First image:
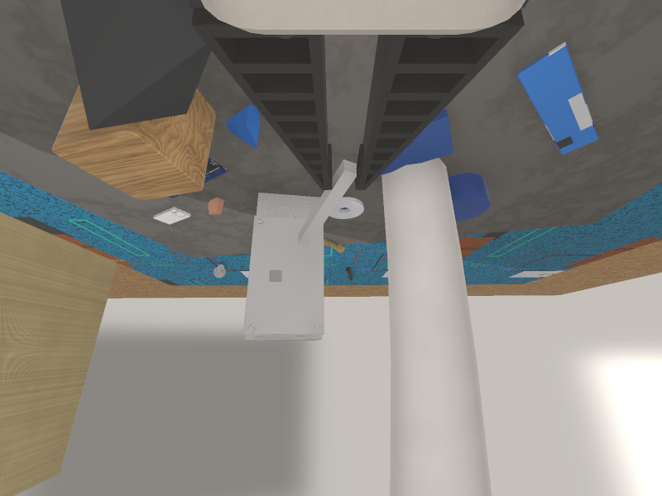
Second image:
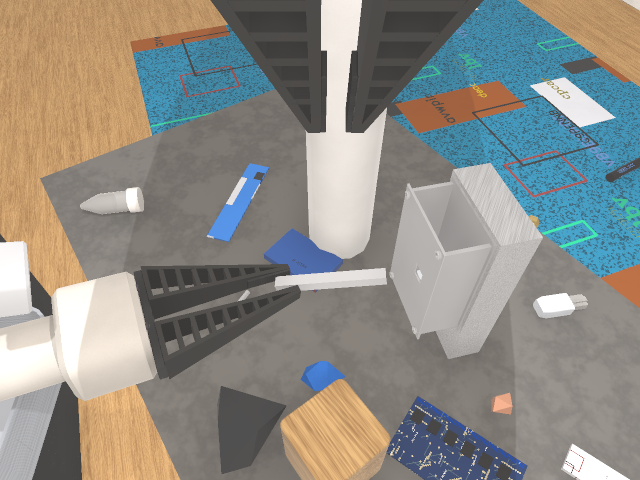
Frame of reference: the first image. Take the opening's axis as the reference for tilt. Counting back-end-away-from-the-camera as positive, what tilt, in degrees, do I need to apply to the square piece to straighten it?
-10.7 degrees
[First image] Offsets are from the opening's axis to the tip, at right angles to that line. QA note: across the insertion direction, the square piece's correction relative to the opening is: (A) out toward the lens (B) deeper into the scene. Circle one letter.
A
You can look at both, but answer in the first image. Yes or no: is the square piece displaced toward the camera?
No
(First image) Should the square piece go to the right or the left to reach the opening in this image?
The left
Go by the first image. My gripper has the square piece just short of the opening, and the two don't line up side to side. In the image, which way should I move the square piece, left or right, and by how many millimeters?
Left, 22 mm
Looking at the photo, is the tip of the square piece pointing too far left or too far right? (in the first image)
It's pointing too far left.
